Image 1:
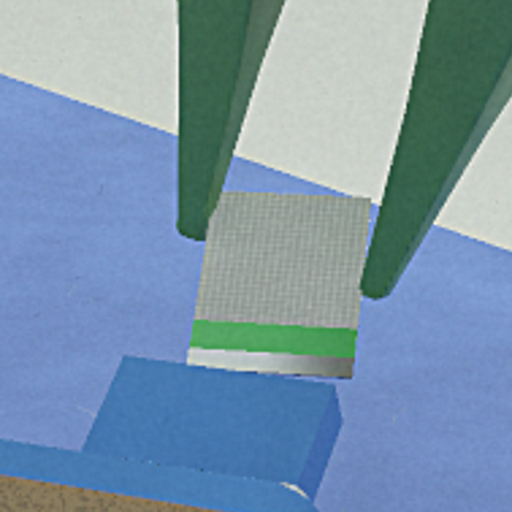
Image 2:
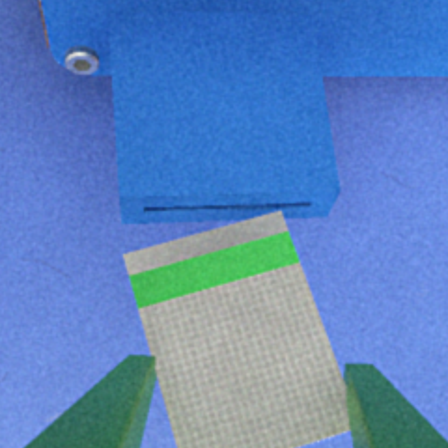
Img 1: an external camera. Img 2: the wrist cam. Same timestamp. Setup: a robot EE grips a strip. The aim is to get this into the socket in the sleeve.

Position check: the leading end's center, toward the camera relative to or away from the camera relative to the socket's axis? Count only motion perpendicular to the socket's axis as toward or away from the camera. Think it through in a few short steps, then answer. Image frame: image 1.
Image 1: leading end at [268, 373], socket at [232, 388]
Image 2: leading end at [203, 232], socket at [230, 207]
Let g be the gap along the axis, d the offset away from image 1's camera, and s the offset to the right in image 1
s ≈ 4.6 mm
In image 1 it looks 4.5 mm out along the axis: 0.81 g - 0.58 d = 4.5
In image 2 it looks 3.6 mm out along the axis: 0.89 g + 0.44 d + 0.11 s = 3.6
Solving: g = 4.3 mm, d = -1.7 mm
Final answer: Toward
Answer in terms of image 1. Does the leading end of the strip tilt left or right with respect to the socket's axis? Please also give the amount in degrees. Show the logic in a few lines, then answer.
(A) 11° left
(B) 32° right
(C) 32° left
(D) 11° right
Leading end at [268, 373]
30 mm back along its center line: [287, 232]
If it were straight, that would be at [321, 242]
The difference has a component of 34.9 px left
At about 5.87 px/mm, that's 34.9 / 5.87 = 5.9 mm
Its rear end leans asin(5.9 / 30) = 11° that way, so its leading end points right
Final answer: D
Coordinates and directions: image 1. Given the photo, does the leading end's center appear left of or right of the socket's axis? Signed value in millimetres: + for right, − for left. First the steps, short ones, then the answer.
Leading end at [268, 373], socket at [232, 388]
Gap along the axis ≈ 4.3 mm
Pushed straight in, it lands at [260, 393]
Its miss has a component of 28.5 px right
Scale that way ≈ 6.16 px/mm
Offset = 28.5 / 6.16 = 4.6 mm
Final answer: +4.6
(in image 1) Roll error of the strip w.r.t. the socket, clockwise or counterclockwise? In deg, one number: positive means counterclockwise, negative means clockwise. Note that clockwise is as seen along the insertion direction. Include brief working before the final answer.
Across its leading end, its midline runs from [190, 368] to [348, 378]
Matched to the socket, that would run from [191, 374] to [347, 372]
So it's rolled about 8° counterclockwise
Final answer: +8
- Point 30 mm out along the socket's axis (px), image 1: [285, 256]
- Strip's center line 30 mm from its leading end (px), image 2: [257, 400]
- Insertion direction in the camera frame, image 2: [-0.11, -0.95, 0.28]
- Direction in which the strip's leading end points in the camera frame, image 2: [-0.30, -0.90, 0.31]
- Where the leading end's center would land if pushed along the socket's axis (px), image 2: [200, 209]
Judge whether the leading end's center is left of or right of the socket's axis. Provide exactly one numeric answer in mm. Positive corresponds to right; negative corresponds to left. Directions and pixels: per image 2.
-4.9
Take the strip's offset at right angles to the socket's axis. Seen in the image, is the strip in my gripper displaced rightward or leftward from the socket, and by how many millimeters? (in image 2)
Leftward, 4.9 mm
